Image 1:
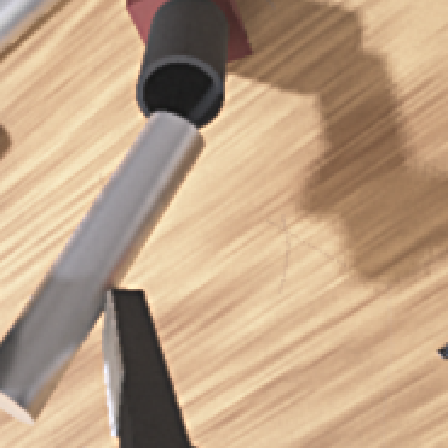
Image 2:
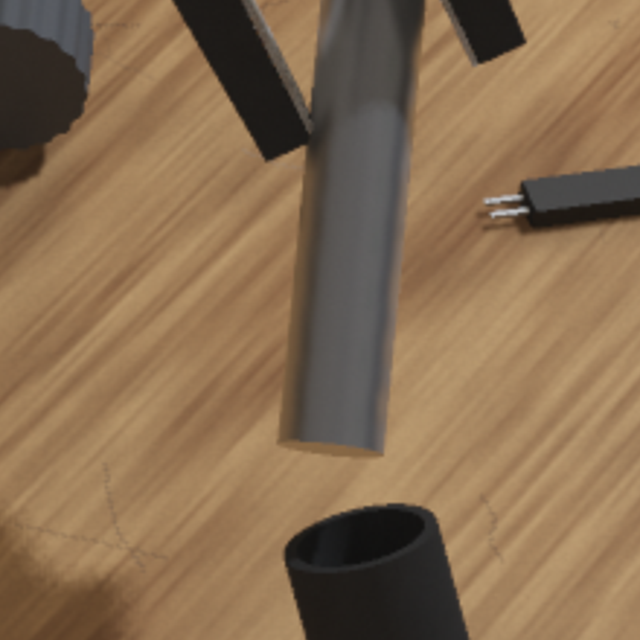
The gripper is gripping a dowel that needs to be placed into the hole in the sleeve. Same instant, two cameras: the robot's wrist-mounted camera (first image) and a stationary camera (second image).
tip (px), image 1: (176, 133)
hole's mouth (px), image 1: (179, 94)
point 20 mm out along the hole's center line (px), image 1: (172, 143)
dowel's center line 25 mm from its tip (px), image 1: (115, 228)
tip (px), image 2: (330, 449)
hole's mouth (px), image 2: (359, 537)
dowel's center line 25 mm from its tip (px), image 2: (350, 243)
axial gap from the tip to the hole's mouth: 10.4 mm
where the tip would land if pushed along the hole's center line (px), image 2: (352, 528)
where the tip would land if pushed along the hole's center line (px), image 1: (180, 108)

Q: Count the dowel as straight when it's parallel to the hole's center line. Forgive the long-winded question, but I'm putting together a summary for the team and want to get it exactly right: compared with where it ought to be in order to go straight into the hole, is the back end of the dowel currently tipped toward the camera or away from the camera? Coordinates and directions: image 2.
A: Away

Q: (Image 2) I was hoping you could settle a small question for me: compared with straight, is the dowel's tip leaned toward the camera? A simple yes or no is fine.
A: Yes

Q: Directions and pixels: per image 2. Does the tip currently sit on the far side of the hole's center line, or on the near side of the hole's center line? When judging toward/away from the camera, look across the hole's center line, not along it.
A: far side

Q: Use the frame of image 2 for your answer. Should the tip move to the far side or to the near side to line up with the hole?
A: near side

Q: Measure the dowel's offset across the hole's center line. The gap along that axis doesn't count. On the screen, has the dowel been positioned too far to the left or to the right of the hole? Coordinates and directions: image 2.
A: It has been positioned too far to the left.

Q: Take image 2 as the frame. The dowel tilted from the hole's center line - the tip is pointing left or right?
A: left

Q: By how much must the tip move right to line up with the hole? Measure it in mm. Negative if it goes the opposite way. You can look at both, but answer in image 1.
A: -0.6

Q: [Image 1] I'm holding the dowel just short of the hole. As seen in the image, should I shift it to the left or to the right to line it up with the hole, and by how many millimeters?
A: To the left, 0.6 mm
